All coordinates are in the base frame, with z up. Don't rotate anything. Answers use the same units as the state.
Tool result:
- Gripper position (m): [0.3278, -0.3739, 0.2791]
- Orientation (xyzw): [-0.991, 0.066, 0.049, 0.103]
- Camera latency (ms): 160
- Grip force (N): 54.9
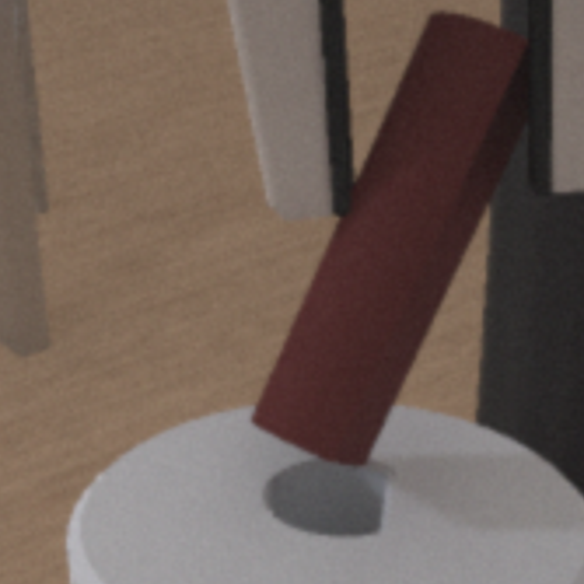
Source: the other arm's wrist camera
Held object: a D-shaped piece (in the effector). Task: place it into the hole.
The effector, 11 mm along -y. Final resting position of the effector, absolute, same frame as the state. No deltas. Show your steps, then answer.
Now at [0.3278, -0.3739, 0.2791]
Move by [0.0000, -0.0110, 0.0000]
x: 0.3278 + 0.0000 = 0.3278
y: -0.3739 - 0.0110 = -0.3849
z: 0.2791 + 0.0000 = 0.2791
Final answer: [0.3278, -0.3849, 0.2791]
